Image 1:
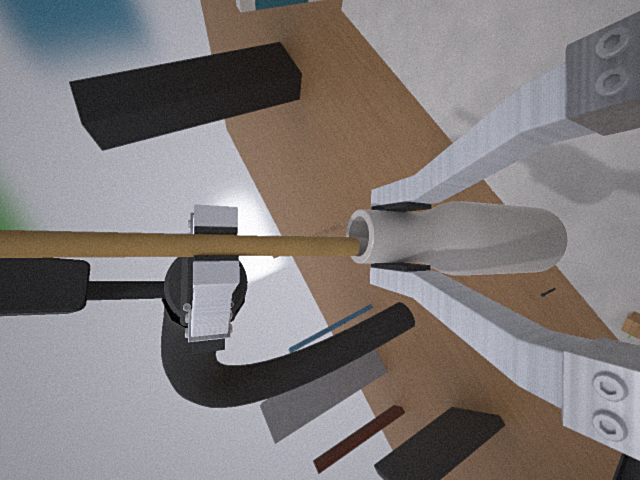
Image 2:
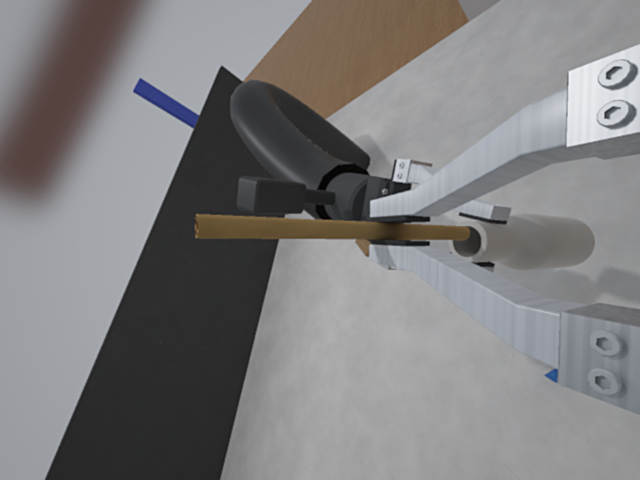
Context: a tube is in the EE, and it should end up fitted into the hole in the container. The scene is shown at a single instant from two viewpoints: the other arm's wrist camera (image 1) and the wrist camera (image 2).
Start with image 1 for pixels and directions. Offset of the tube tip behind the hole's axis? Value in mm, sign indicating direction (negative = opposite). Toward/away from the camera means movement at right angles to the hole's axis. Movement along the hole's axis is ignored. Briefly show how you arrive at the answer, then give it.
Image 1: tip at [354, 246], hole at [358, 236]
Image 2: tip at [463, 233], hole at [466, 241]
Let g be the gap along the axis, d the offset away from image 1's camera, and s the offset downward in image 1
s ≈ 4.4 mm
In image 1 it looks 1.4 mm out along the axis: 0.87 g + 0.5 d - 0.01 s = 1.4
In image 2 it looks 1.5 mm out along the axis: 0.56 g - 0.8 d - 0.22 s = 1.5
Solving: g = 2.4 mm, d = -1.4 mm
Answer: -1.4
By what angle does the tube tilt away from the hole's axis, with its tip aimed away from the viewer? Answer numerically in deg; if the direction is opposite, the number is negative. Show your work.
If it were straight, the tube would be seen about 61° from end-on
It's seen about 61° from end-on
Its tail end leans 61 - 61 = 0°
Answer: 0
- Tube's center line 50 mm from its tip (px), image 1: [232, 245]
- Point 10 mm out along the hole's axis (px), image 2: [454, 241]
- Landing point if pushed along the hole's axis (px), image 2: [466, 233]
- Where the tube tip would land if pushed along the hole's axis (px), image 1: [359, 246]
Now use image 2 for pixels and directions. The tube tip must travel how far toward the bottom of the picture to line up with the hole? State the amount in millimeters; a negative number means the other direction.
4.6
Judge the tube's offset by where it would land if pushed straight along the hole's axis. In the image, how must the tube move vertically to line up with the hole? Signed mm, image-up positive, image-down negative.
-4.6 mm
